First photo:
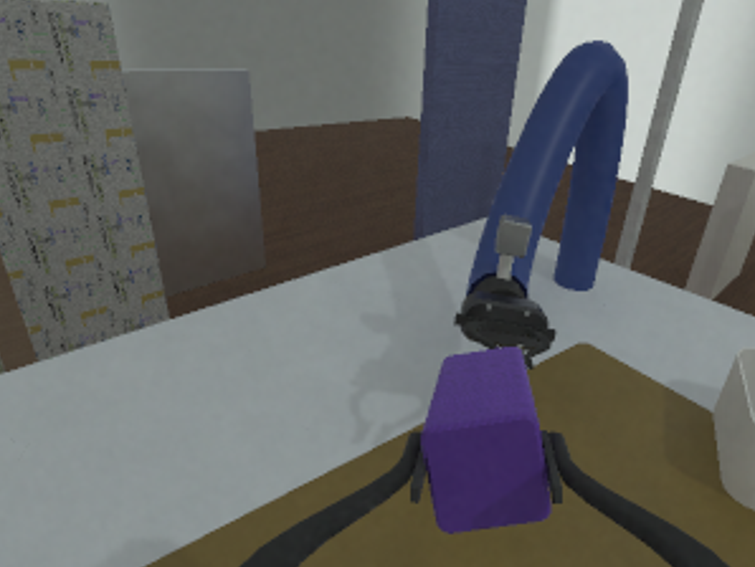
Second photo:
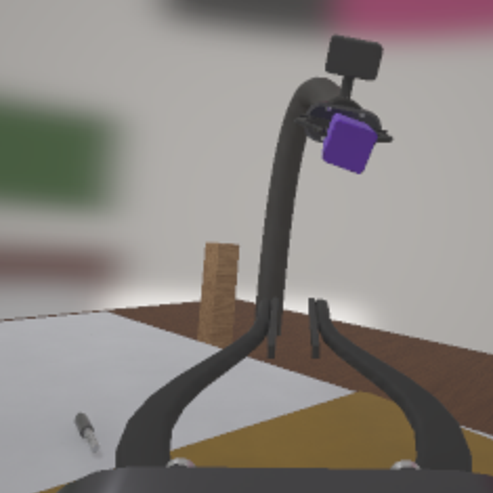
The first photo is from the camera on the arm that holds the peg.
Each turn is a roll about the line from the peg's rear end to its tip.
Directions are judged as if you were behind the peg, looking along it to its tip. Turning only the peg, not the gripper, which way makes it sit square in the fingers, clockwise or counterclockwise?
Clockwise
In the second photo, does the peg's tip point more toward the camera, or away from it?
Toward
